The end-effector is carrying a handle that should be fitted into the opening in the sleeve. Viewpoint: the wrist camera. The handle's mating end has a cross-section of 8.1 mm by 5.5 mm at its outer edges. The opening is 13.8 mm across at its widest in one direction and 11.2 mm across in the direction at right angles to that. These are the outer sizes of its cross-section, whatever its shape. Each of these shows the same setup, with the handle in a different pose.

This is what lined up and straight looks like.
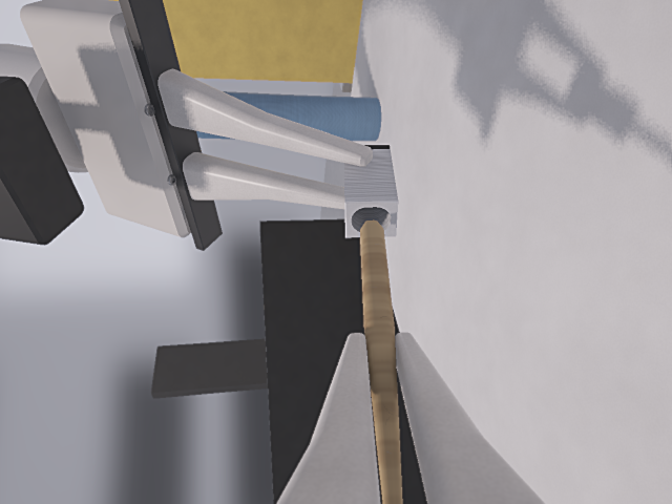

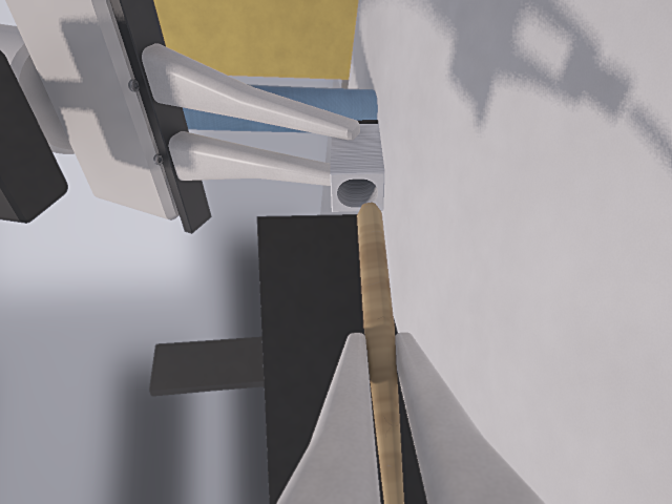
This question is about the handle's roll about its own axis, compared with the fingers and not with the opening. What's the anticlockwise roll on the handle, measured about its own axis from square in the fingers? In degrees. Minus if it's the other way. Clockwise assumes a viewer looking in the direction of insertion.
12.2

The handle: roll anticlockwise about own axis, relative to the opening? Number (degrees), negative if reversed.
12.3

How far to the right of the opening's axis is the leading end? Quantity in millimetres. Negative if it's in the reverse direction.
3

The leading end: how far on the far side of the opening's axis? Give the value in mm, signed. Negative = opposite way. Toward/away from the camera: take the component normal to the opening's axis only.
1

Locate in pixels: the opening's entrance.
(357, 193)

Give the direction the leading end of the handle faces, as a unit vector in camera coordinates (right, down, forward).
[-0.03, -0.77, 0.63]

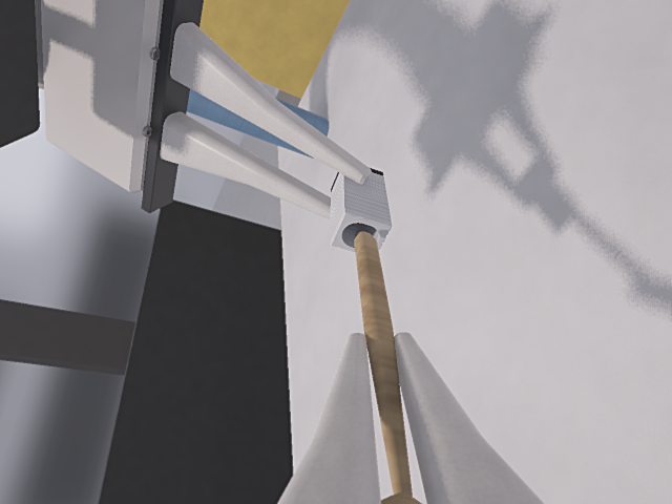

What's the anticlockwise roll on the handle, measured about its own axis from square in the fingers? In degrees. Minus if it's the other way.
-24.3

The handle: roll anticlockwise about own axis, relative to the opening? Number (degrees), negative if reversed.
-2.7

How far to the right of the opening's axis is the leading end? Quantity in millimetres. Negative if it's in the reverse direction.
1

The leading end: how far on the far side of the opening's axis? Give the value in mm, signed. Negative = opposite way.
-3

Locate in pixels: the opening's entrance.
(360, 236)

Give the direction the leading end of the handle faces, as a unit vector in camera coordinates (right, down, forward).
[-0.04, -0.57, 0.82]

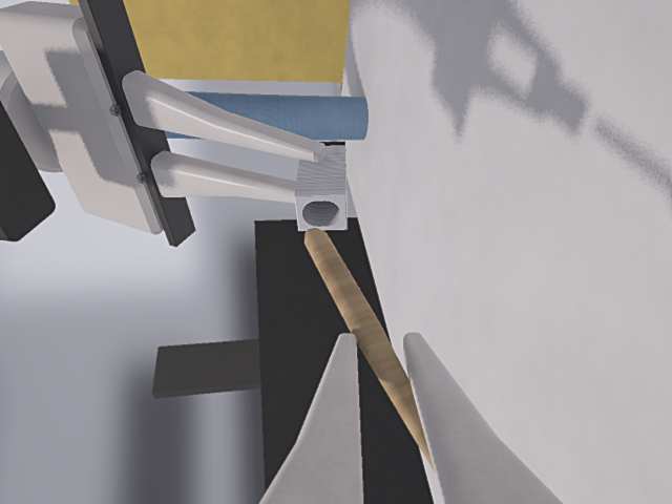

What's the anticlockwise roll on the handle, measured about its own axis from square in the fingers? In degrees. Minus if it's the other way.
-1.3

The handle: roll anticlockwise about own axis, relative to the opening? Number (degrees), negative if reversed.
-2.1

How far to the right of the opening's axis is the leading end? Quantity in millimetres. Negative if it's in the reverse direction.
-3

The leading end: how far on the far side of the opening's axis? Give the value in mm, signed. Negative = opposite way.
-1

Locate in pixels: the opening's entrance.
(321, 213)

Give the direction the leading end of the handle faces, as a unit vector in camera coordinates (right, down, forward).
[-0.36, -0.60, 0.71]

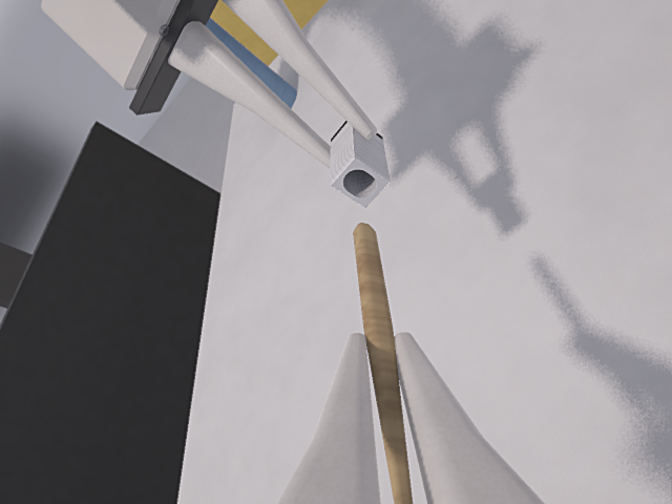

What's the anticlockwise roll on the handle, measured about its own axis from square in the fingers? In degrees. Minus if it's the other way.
-20.8

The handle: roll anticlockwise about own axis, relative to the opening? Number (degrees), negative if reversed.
18.3

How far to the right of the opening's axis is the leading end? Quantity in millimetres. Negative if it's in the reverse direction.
0

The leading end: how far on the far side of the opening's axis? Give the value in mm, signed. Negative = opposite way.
0

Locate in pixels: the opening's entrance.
(360, 184)

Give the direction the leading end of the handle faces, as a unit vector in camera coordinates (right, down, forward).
[-0.05, -0.64, 0.77]

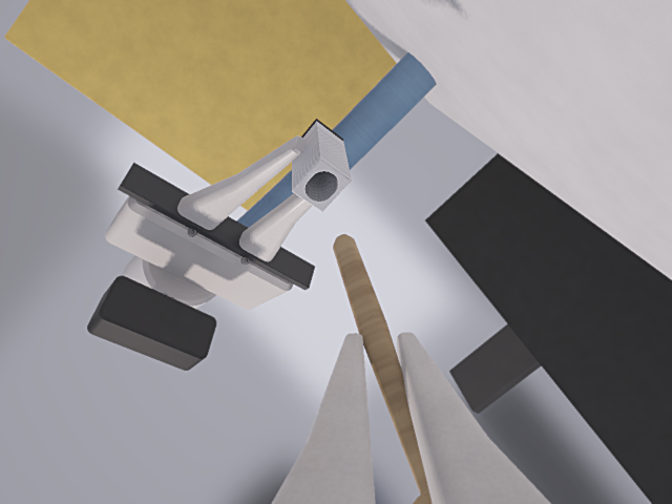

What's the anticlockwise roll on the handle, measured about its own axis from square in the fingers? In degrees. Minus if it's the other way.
23.6

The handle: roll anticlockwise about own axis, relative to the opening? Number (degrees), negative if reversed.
-25.3

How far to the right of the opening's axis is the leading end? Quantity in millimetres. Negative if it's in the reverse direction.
5

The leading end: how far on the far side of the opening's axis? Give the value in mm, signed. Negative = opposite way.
6

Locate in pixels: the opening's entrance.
(321, 186)

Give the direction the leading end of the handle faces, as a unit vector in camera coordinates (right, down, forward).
[-0.19, -0.55, 0.81]

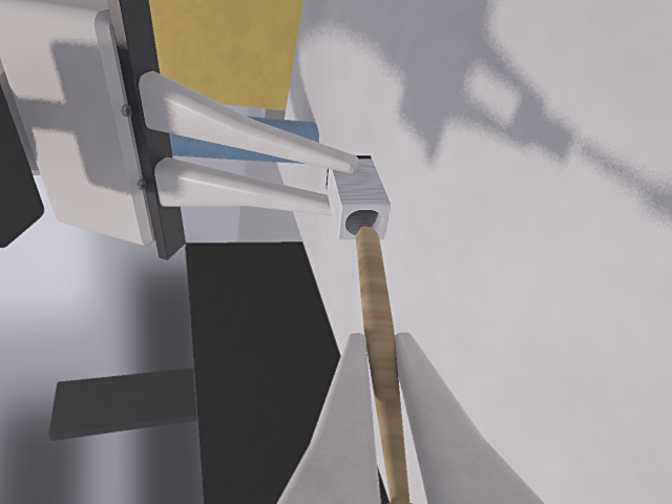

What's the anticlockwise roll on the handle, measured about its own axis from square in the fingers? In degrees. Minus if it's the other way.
-8.7

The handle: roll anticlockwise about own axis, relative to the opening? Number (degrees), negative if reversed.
-2.1

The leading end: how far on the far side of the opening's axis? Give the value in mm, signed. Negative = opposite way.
-3

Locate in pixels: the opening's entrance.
(364, 223)

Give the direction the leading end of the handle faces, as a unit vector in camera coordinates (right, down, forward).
[-0.03, -0.61, 0.79]

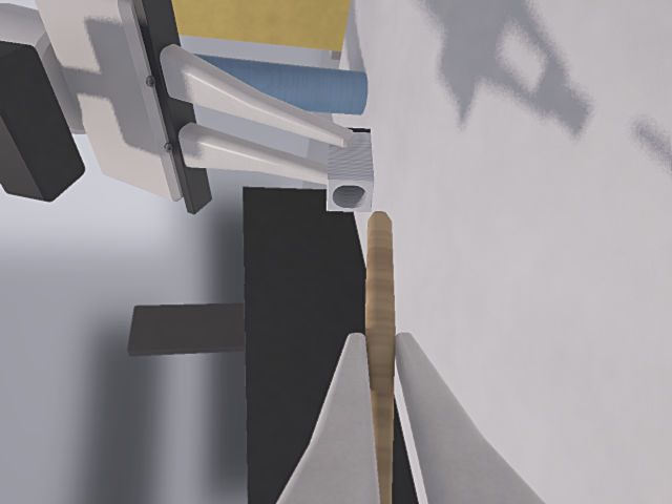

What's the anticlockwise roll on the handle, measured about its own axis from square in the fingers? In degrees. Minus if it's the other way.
-5.0

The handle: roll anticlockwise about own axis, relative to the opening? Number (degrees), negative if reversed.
-1.2

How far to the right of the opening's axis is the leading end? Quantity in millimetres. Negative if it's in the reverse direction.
10

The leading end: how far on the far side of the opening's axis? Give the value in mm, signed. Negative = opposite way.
-12

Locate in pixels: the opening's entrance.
(349, 196)

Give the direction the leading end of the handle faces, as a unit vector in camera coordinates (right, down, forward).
[0.05, -0.72, 0.69]
